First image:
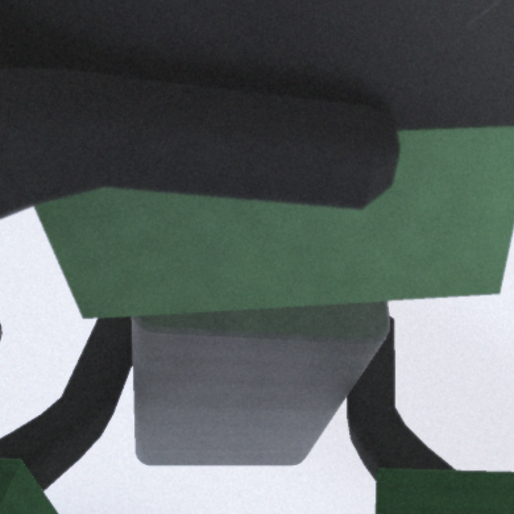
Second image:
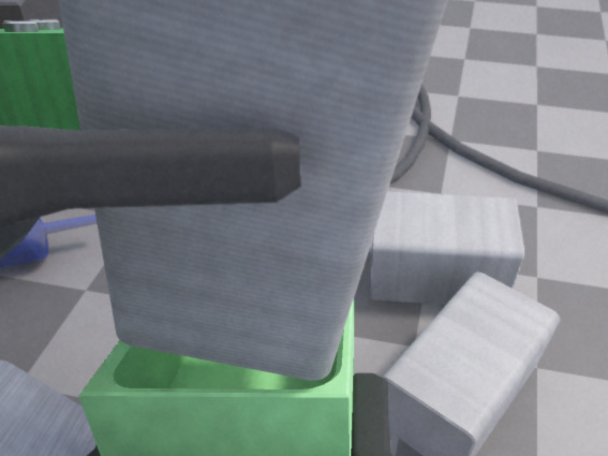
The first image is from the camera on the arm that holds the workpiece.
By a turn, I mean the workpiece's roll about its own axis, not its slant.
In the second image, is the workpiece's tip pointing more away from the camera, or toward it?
away
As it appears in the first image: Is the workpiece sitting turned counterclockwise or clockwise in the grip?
counterclockwise
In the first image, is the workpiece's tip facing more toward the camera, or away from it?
toward
